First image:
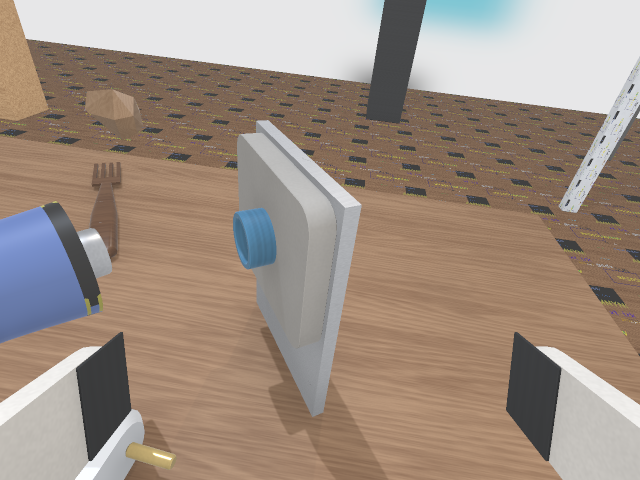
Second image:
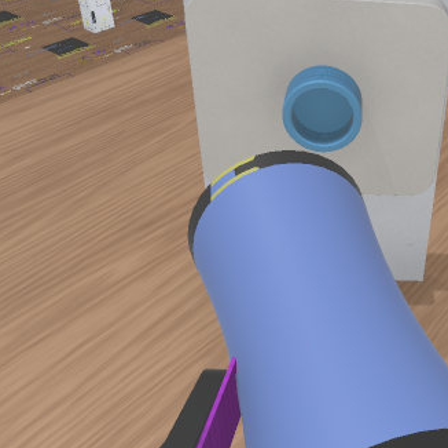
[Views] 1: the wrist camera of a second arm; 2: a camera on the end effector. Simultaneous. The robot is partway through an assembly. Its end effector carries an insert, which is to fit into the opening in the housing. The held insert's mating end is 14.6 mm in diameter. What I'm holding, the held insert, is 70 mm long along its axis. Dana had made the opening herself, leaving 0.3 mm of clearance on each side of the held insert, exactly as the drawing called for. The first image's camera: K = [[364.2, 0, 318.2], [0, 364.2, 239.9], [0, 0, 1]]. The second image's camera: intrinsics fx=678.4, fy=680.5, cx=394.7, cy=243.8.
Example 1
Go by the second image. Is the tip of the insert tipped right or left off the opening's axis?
left

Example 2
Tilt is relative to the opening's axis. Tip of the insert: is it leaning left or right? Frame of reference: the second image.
Left.

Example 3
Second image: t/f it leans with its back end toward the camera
true

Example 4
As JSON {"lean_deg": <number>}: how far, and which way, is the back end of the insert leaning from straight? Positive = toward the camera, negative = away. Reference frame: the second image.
{"lean_deg": 4}

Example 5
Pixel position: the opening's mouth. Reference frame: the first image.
(240, 240)

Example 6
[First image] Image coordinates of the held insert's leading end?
(102, 250)

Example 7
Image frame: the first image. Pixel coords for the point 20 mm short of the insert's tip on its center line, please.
(21, 276)

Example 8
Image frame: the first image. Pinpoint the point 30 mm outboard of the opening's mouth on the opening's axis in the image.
(142, 259)

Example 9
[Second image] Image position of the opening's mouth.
(322, 118)

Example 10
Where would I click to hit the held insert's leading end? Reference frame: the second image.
(273, 211)

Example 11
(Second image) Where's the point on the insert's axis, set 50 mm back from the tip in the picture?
(346, 401)

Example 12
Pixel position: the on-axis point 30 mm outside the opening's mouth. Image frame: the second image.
(315, 185)

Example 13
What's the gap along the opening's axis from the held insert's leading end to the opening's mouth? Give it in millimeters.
40.3 mm

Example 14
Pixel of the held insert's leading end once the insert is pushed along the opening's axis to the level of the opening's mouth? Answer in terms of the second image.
(289, 114)

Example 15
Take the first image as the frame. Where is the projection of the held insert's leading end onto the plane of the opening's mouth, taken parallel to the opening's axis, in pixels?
(234, 227)

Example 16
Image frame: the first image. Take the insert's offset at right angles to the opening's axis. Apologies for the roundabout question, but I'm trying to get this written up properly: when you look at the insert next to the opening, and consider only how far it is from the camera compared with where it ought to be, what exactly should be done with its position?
Move it closer to the camera

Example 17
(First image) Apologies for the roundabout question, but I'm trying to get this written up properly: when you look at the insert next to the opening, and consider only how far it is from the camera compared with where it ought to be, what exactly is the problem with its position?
It's too far from the camera
